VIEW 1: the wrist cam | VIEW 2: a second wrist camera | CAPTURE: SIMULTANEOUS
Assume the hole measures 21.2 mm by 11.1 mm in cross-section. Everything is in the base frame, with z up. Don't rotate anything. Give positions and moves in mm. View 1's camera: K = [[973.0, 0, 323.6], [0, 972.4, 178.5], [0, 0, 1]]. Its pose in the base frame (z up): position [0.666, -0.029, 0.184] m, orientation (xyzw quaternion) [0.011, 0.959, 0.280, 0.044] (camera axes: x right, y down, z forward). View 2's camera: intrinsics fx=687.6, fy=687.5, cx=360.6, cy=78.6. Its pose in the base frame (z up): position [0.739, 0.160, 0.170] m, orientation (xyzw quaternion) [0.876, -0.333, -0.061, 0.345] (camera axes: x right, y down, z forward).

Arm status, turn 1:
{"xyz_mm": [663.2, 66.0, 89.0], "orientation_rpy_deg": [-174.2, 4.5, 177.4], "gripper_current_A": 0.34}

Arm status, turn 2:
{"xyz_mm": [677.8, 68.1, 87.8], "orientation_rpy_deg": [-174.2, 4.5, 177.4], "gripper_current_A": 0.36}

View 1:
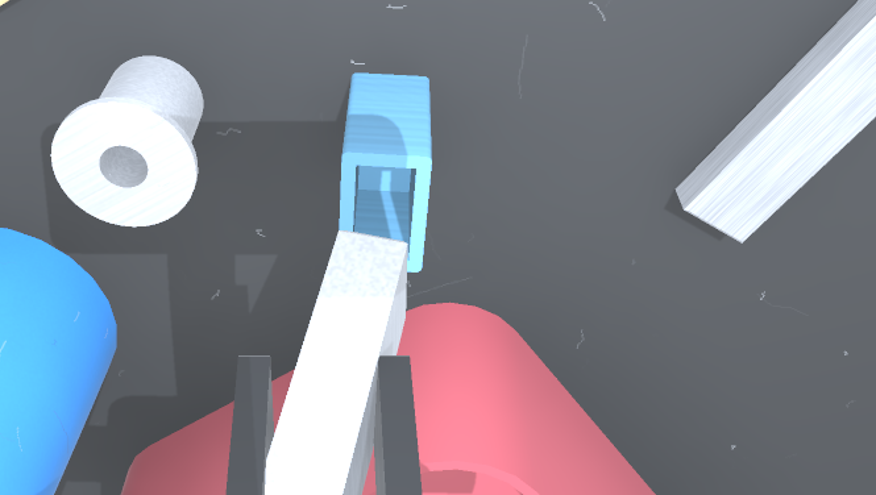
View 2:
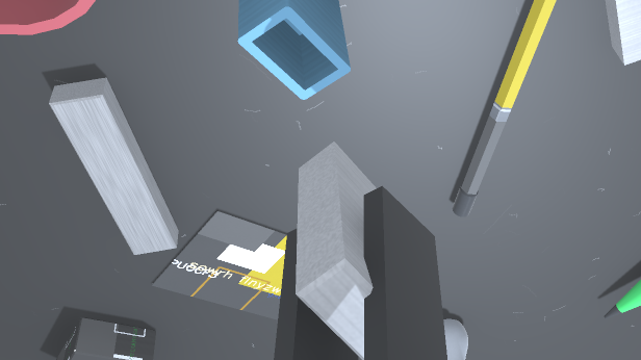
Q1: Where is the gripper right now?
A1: [677.8, 68.1, 87.8]

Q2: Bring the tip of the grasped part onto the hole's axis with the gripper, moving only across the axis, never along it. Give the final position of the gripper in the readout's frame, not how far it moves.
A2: [677.7, 81.7, 87.8]

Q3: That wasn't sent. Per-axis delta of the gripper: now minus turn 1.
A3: [14.6, 2.1, -1.2]
